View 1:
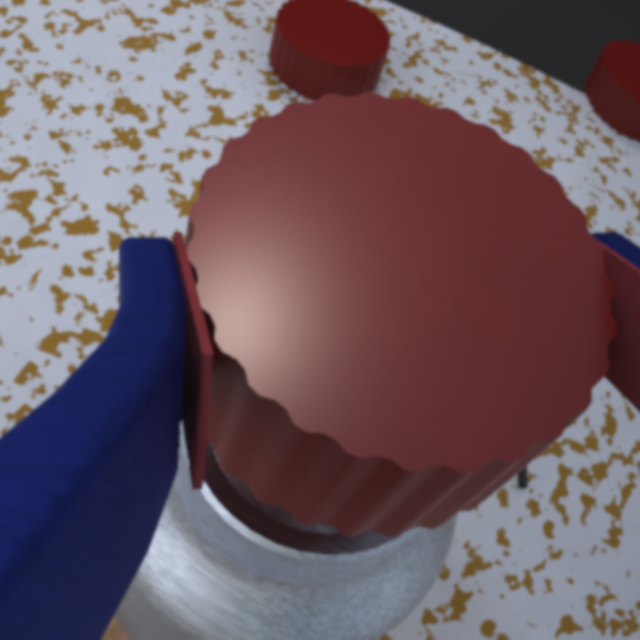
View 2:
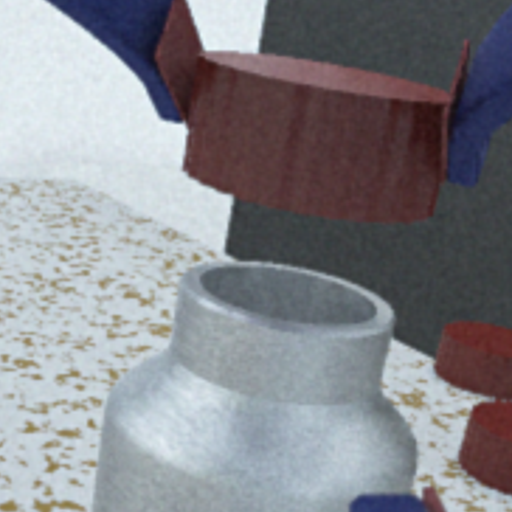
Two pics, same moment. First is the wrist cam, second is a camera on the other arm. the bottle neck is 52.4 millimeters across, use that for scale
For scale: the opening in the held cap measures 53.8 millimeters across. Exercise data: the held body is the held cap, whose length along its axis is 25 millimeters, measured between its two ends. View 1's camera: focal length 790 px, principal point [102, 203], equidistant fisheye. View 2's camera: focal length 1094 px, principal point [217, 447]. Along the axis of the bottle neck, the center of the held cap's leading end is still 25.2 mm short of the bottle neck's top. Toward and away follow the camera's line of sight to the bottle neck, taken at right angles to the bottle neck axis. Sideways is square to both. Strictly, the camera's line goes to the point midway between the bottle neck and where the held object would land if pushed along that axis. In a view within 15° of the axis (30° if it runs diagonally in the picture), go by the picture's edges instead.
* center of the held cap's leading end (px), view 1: [364, 349]
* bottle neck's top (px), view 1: [326, 417]
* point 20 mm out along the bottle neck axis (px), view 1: [357, 365]
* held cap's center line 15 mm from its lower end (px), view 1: [394, 295]
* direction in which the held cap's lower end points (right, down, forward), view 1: [0.00, 0.63, 0.77]
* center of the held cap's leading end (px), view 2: [307, 188]
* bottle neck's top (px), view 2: [288, 293]
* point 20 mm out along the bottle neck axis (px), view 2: [304, 210]
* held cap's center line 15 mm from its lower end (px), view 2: [320, 121]
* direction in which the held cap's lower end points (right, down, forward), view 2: [-0.16, 0.90, 0.41]
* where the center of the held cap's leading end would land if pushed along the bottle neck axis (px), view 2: [286, 293]
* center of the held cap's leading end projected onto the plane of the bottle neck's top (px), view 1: [324, 418]
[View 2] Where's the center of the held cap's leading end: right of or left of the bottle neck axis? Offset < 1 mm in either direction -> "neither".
neither
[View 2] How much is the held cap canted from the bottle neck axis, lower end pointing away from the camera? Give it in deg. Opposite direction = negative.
-0.1
